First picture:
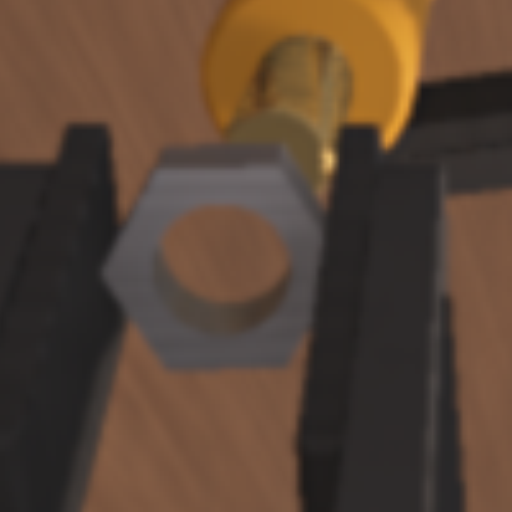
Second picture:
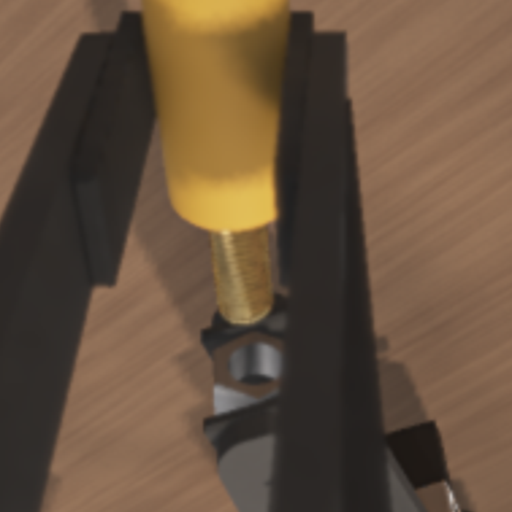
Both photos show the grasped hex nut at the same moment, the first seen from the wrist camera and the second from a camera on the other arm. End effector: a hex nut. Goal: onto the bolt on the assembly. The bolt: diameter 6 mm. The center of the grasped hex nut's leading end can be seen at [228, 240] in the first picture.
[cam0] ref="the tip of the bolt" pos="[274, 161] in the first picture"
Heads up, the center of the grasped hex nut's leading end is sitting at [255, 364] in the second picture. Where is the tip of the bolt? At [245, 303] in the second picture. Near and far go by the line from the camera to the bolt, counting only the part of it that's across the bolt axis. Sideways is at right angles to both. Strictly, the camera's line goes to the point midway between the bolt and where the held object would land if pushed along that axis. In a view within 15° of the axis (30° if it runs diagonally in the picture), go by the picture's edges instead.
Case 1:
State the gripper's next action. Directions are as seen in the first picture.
Tilt the hex nut's back end 3° left and 4° to the far side, pivoting on its leading end. Shift the hex nut 0.8 mm right and 0.9 mm to the near side. Then slide it straight on.
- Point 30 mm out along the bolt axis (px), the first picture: [196, 370]
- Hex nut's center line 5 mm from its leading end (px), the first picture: [222, 269]
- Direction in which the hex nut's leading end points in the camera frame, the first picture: [-0.05, -0.25, 0.97]
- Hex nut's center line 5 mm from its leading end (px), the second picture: [256, 393]
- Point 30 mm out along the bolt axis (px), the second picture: [260, 465]
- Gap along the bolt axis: 11.6 mm
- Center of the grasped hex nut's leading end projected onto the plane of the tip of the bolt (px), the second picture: [249, 295]
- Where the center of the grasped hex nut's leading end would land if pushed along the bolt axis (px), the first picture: [255, 170]
